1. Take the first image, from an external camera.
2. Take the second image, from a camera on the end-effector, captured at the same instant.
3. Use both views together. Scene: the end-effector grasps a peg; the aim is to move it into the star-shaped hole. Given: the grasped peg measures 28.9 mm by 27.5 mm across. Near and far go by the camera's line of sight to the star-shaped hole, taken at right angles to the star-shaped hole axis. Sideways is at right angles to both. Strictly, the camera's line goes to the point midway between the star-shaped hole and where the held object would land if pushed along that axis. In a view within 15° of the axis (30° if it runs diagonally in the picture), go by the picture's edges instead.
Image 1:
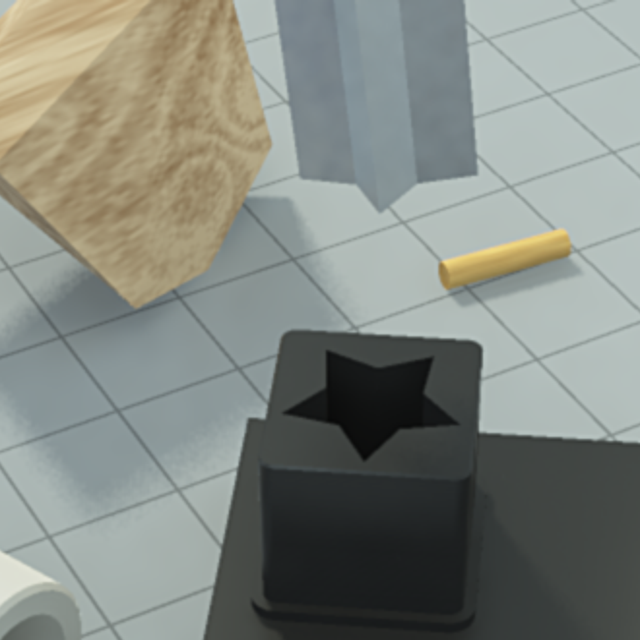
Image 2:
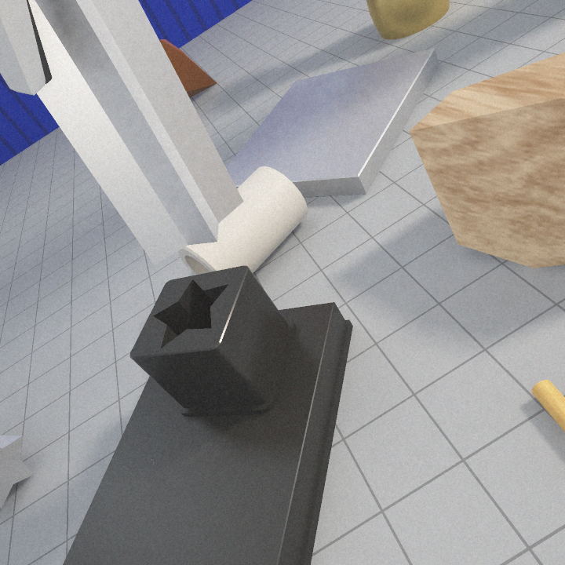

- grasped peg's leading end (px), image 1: (392,161)
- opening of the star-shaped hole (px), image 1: (373,400)
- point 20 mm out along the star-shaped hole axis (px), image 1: (374,302)
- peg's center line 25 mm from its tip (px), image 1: (376,19)
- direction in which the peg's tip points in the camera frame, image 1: [0.12, 0.69, 0.71]
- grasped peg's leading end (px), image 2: (193,228)
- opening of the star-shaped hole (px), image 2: (189,310)
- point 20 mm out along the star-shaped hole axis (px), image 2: (152,268)
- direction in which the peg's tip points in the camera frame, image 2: [0.40, 0.75, 0.53]
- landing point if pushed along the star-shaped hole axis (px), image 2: (248,302)
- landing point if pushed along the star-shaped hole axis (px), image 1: (389,314)
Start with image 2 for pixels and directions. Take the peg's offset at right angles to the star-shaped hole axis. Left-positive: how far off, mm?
-15.9 mm
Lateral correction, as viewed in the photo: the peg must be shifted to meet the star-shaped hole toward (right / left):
Left
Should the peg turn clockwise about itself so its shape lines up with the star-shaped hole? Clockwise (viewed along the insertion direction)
no
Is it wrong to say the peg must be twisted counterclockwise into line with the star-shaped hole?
No
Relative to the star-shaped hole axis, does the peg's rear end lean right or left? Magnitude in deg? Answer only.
right, 5.4°
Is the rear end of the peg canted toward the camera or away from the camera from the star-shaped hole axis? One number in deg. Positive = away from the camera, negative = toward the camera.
3.7
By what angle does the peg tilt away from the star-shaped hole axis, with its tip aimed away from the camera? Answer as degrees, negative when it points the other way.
-3.7
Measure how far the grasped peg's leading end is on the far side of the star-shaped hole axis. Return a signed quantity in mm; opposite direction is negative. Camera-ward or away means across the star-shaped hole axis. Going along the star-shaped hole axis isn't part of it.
-16.9
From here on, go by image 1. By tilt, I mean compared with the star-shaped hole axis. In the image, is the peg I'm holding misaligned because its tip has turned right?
Yes
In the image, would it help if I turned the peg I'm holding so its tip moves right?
No
